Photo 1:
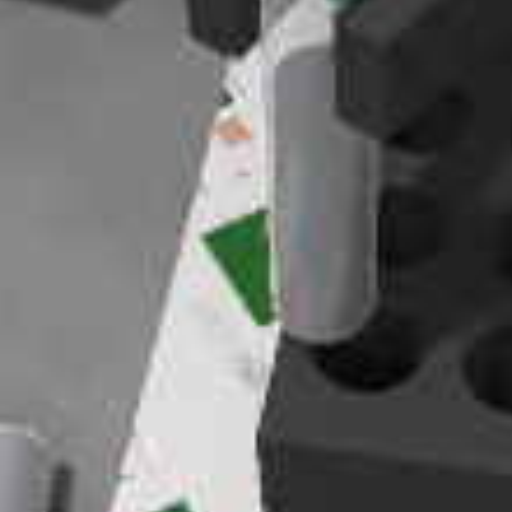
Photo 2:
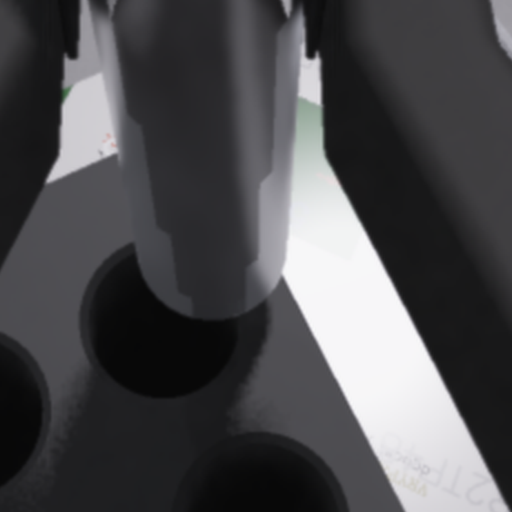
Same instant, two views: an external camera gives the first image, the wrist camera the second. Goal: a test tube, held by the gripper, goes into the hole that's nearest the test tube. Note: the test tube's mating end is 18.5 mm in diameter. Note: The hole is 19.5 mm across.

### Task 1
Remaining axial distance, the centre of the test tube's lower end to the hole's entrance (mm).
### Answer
14.0 mm
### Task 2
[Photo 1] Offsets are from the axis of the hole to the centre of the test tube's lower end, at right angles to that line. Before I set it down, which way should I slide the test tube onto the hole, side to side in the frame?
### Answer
Right
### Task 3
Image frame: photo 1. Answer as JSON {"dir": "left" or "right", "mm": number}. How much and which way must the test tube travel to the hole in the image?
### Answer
{"dir": "right", "mm": 7.8}
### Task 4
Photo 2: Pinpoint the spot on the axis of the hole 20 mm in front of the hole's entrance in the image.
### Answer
[161, 271]
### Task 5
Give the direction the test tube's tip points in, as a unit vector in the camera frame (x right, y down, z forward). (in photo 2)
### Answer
[0.03, 0.53, 0.85]
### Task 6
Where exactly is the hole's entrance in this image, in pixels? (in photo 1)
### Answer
[369, 343]
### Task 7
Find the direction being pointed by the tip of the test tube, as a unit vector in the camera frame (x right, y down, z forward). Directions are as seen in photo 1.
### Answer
[0.01, 0.55, 0.83]
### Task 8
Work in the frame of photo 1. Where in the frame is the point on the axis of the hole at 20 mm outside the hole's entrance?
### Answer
[367, 280]
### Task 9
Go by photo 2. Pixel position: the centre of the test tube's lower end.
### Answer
[212, 246]
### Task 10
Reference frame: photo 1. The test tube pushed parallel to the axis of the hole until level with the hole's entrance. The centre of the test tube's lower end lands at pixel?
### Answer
[326, 346]
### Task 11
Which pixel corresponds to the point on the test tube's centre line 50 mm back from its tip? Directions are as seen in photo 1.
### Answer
[322, 130]
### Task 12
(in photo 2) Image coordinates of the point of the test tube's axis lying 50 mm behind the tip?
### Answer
[202, 81]
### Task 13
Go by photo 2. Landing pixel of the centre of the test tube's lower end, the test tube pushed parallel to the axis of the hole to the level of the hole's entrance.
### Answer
[211, 280]
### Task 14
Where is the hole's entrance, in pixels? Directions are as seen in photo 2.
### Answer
[163, 318]
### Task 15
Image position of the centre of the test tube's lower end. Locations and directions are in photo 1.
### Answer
[323, 302]
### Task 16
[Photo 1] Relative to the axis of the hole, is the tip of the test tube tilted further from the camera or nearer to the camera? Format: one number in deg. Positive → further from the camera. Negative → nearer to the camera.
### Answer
1
